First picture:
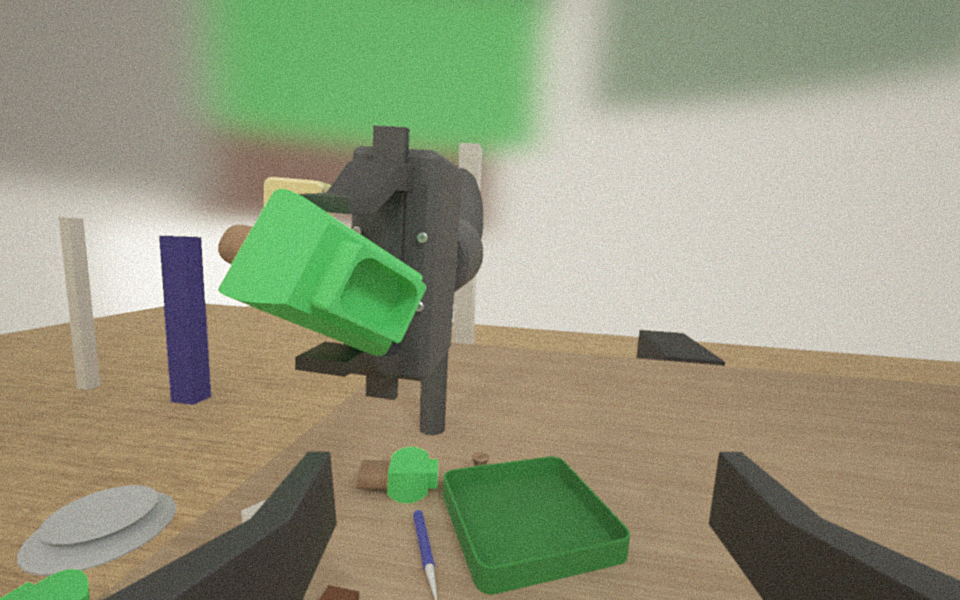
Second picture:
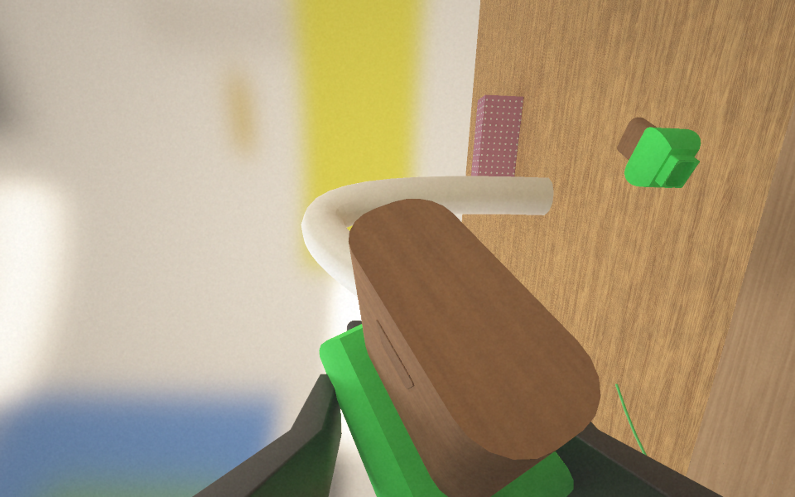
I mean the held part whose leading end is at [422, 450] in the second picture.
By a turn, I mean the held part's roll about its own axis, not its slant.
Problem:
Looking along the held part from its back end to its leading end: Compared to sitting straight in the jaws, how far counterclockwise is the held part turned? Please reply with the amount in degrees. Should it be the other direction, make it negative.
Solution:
28

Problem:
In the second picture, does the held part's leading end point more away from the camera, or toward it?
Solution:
Away

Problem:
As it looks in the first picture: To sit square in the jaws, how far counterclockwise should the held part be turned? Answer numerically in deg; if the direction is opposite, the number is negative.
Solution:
28

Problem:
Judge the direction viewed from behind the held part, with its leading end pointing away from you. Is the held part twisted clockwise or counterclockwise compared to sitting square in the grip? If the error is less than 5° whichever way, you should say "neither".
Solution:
Counterclockwise

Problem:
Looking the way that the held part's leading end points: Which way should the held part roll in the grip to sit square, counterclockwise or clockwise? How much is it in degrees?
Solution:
Clockwise, 28°
